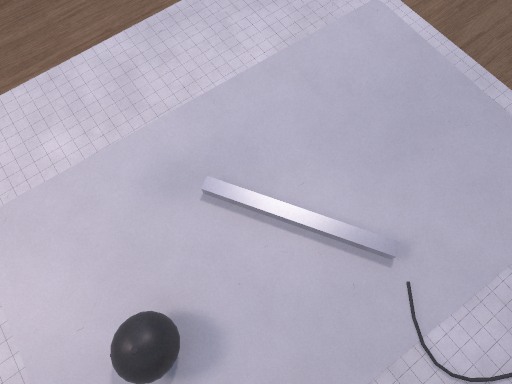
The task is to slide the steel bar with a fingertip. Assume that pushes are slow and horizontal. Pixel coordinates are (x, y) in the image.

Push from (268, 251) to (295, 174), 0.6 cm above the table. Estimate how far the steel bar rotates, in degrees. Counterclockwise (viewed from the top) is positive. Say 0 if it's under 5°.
-31
